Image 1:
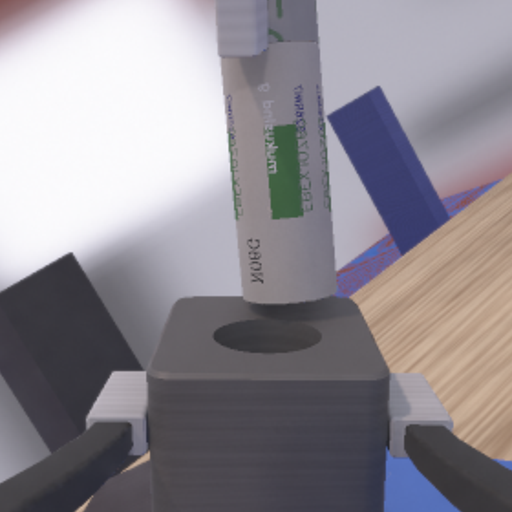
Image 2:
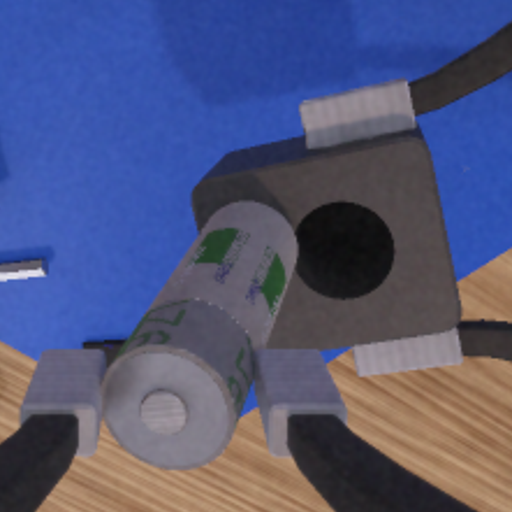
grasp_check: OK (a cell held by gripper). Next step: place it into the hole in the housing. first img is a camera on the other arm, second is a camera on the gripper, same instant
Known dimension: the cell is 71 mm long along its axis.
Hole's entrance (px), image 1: (267, 335)
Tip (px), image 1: (290, 295)
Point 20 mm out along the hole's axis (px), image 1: (267, 235)
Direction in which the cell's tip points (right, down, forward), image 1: [0.10, 0.98, 0.16]
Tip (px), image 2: (249, 247)
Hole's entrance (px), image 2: (342, 251)
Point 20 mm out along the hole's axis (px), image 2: (339, 277)
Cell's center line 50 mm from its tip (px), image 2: (196, 350)
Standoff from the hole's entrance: 3.1 mm
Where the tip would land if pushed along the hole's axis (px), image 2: (250, 243)
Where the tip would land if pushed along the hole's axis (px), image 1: (289, 308)
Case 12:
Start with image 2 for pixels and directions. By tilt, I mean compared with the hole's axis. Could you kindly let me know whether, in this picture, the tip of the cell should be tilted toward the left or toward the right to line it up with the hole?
The tip should be tilted toward the left.
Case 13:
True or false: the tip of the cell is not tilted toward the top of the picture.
False
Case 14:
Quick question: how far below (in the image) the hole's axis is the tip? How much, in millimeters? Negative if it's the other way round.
-0.4
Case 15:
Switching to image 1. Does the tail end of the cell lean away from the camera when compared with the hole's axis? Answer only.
Yes
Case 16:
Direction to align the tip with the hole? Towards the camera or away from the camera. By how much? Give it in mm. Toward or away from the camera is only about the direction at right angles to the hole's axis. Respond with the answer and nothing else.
Towards, 19.0 mm
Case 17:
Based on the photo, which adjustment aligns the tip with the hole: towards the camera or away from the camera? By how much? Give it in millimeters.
Towards, 19.0 mm
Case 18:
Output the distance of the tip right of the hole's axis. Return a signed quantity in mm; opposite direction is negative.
4.7
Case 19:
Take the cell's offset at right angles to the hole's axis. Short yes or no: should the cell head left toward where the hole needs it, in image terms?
Yes
